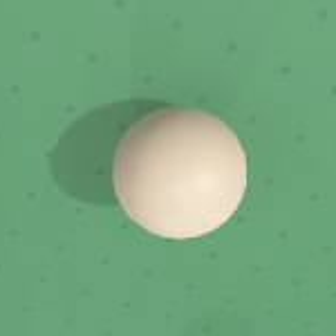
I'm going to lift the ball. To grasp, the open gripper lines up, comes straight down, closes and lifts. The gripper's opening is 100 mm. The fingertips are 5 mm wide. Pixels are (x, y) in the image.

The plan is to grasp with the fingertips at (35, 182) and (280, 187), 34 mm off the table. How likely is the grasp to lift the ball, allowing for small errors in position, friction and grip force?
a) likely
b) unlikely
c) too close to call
c
